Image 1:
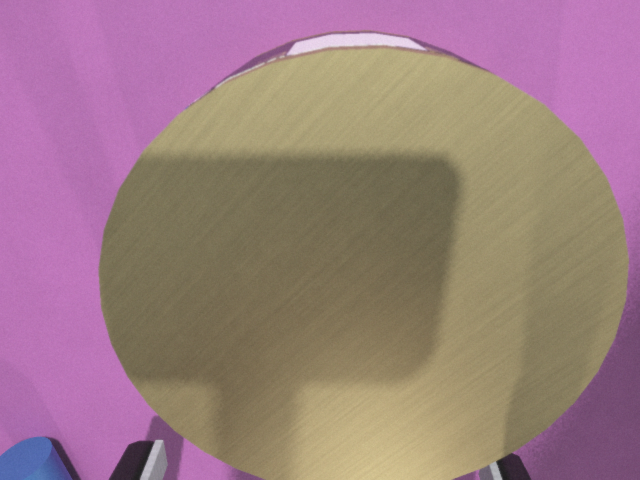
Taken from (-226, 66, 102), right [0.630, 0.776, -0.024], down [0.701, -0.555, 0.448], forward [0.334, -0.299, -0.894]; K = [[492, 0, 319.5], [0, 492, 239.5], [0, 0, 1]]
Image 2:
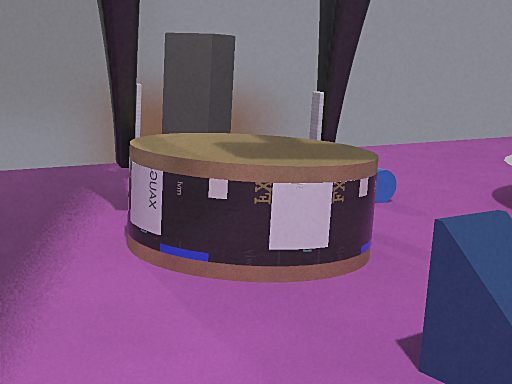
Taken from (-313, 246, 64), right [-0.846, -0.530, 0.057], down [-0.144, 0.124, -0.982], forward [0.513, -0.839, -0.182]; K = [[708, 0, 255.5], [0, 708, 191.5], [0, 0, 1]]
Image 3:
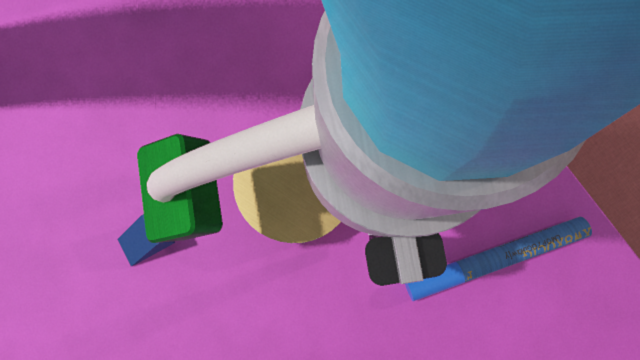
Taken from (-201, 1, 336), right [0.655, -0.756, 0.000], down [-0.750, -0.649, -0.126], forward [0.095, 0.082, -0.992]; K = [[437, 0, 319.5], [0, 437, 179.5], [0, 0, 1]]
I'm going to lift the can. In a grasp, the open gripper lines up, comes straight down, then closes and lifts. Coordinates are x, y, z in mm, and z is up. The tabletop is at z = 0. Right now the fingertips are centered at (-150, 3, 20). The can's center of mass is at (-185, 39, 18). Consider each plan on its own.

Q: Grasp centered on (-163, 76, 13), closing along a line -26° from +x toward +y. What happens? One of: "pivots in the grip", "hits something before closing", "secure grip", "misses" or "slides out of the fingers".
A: slides out of the fingers

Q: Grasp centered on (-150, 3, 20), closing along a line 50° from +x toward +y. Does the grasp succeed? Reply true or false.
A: false
